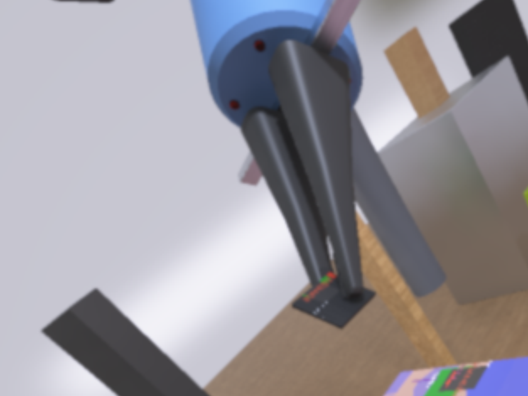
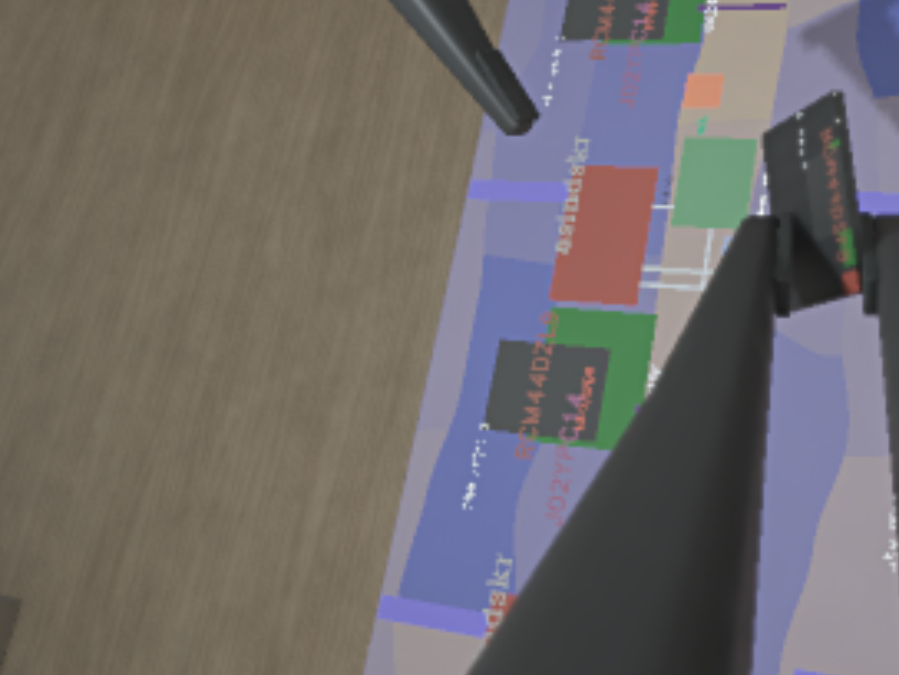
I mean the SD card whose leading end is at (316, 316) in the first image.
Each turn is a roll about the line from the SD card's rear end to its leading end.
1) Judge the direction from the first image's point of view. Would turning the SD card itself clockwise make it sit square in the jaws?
yes

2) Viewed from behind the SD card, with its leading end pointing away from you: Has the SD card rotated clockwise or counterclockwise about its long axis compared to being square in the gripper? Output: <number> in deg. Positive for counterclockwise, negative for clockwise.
-31.8

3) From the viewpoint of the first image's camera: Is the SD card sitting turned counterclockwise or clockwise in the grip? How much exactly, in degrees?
31.8 degrees counterclockwise
